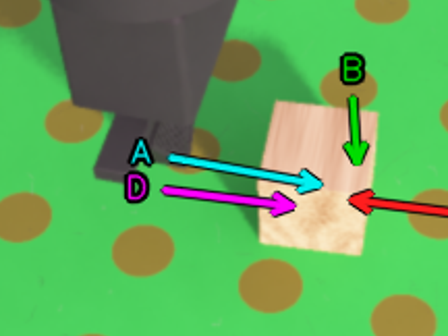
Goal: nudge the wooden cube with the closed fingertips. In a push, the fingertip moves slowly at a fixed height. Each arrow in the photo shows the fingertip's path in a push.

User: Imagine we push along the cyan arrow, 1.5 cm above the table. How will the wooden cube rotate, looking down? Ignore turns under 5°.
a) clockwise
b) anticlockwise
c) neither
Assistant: c
